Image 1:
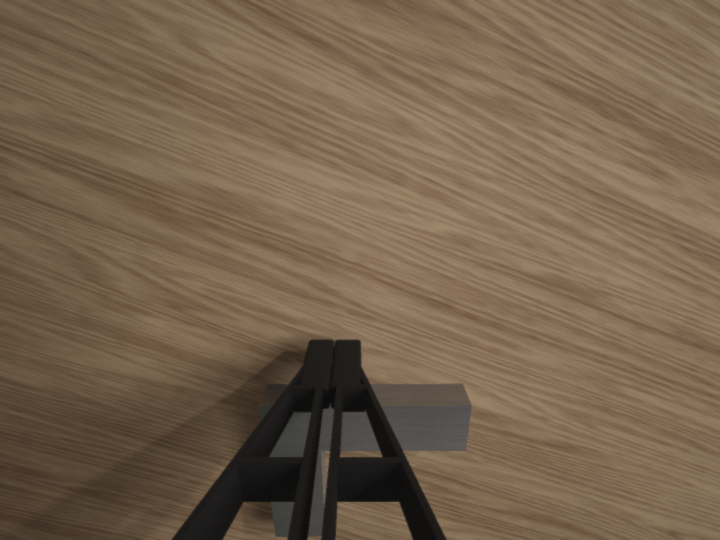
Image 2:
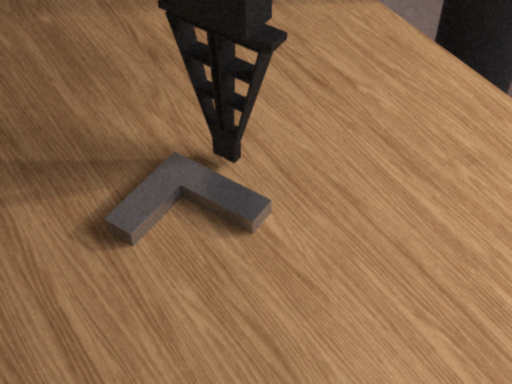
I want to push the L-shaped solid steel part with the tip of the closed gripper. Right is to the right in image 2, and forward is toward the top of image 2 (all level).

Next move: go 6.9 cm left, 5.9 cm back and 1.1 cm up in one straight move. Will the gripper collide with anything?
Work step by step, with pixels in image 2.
Path of the gripper's tip: (227, 154) to (124, 204)
Height above the table: 0.8 cm to 1.9 cm
After 2.1 cm, a finger hits the L-shaped solid steel part at (203, 166).
Answer: Yes
